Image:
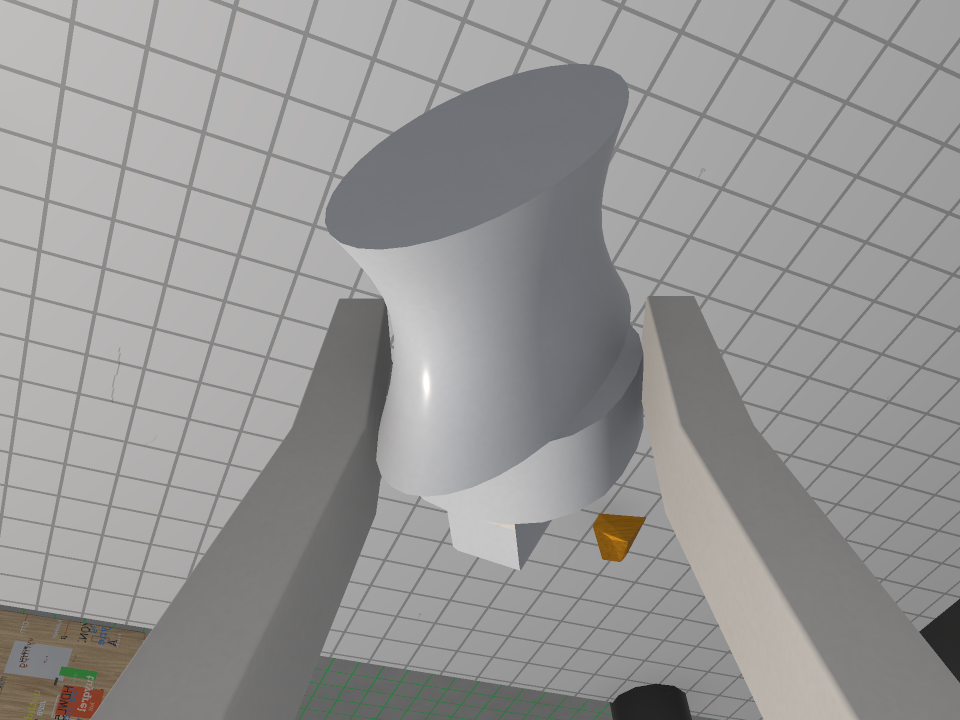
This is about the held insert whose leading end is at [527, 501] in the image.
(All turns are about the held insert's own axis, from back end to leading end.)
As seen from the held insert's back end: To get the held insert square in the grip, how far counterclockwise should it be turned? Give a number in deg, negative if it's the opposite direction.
+27
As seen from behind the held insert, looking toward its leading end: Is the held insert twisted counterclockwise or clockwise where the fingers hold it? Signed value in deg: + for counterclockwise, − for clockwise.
-27
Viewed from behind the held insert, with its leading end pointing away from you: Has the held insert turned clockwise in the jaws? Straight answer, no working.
yes
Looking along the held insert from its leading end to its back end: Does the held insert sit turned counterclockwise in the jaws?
yes
